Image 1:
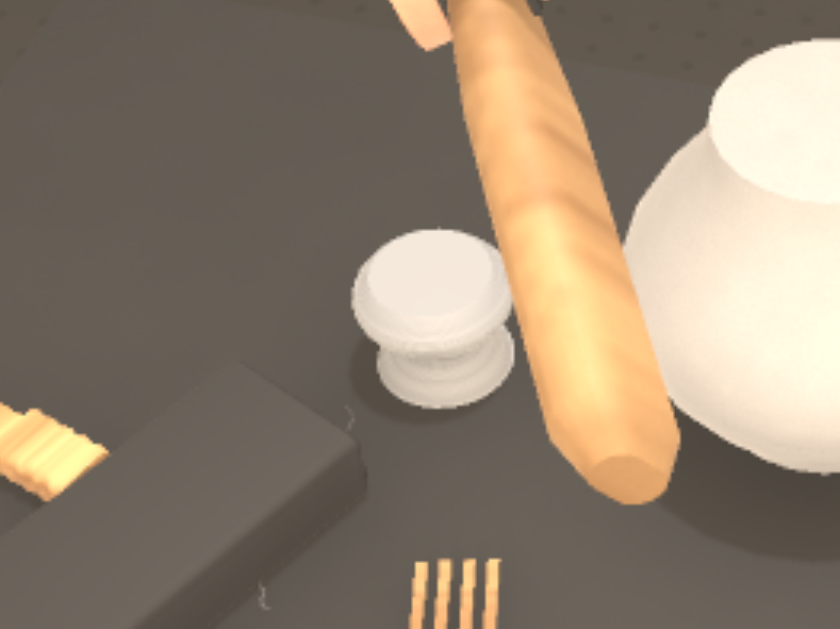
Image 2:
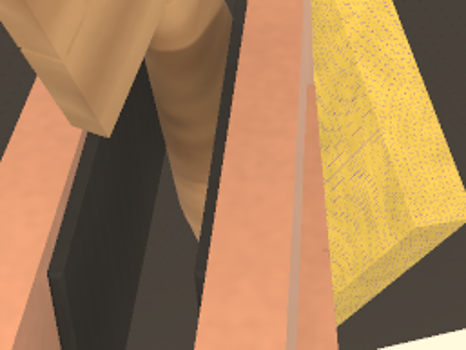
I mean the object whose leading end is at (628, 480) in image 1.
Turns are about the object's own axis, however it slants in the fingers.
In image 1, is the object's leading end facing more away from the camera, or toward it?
Toward
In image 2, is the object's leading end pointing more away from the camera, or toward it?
Away
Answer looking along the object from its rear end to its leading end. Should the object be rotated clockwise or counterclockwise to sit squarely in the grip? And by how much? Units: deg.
17.7° counterclockwise
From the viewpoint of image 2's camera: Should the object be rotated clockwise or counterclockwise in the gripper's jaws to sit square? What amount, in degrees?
17.7° counterclockwise
